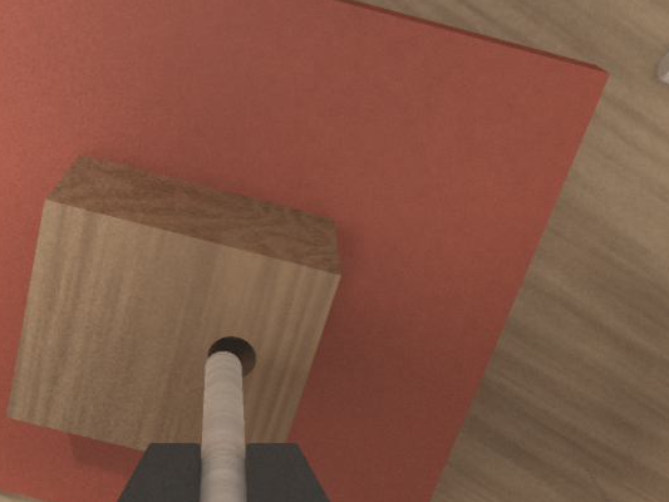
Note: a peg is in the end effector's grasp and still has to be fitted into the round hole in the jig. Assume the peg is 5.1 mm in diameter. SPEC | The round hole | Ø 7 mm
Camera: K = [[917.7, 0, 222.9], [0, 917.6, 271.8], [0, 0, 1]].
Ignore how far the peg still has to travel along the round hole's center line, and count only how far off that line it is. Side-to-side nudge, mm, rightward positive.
1.0 mm
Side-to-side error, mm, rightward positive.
-1.0 mm
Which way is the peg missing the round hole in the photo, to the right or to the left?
It's missing it to the left.
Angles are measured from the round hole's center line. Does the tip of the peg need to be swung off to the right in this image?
Yes.
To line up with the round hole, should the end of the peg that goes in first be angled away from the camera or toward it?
toward
